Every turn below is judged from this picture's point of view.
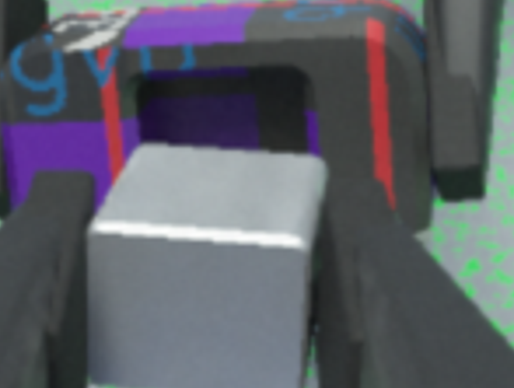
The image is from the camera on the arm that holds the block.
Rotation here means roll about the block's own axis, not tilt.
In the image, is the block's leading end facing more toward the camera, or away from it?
Away
